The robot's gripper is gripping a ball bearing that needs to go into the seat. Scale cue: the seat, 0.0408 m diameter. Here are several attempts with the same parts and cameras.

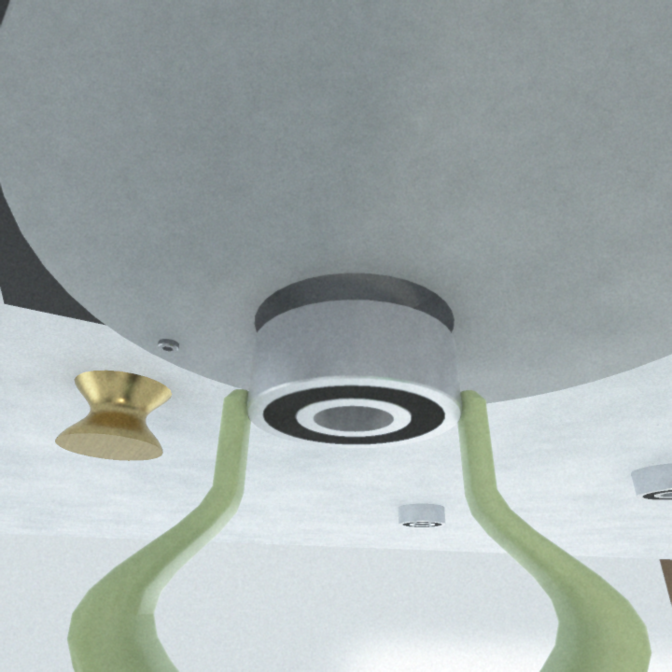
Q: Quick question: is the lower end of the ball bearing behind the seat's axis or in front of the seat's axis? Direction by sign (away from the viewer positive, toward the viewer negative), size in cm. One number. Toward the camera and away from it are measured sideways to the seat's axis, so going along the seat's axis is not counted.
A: 0.0
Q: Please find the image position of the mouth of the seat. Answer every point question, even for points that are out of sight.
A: (353, 330)

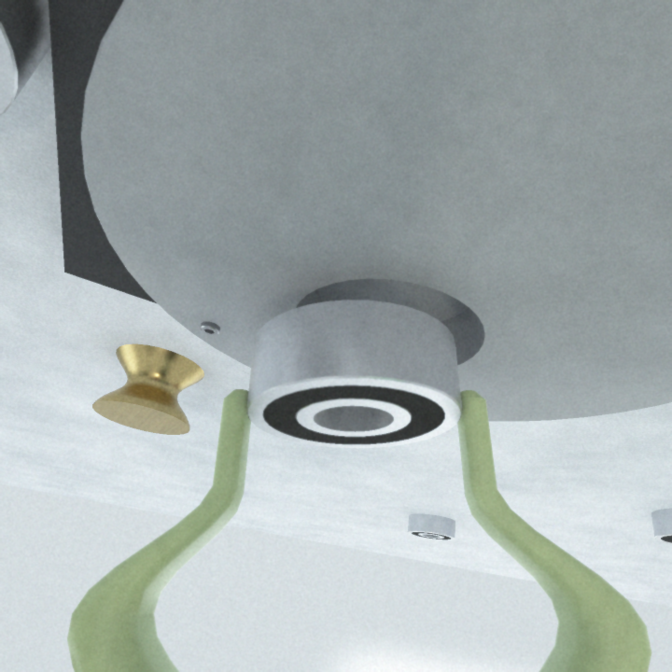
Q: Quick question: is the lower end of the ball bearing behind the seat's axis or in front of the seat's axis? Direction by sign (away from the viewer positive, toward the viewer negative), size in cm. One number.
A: -0.4
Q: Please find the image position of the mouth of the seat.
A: (386, 334)

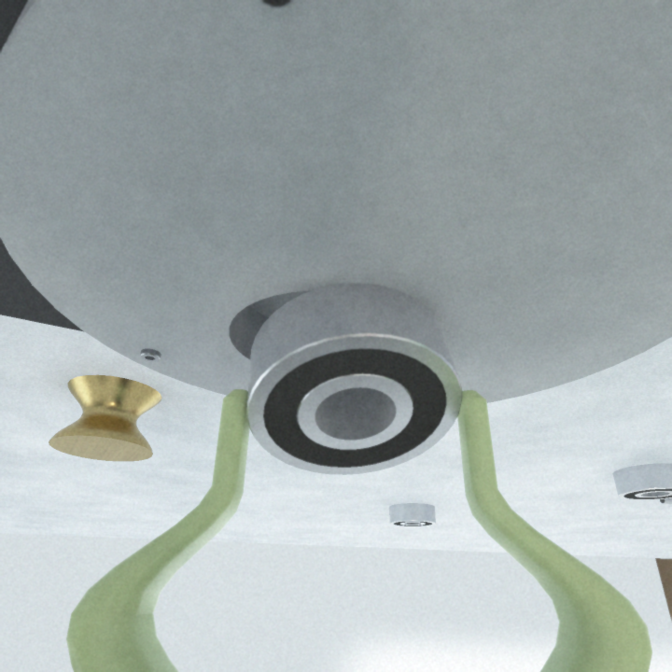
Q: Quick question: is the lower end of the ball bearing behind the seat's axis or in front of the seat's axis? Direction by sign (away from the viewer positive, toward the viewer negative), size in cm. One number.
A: -0.5
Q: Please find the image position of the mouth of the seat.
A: (321, 341)
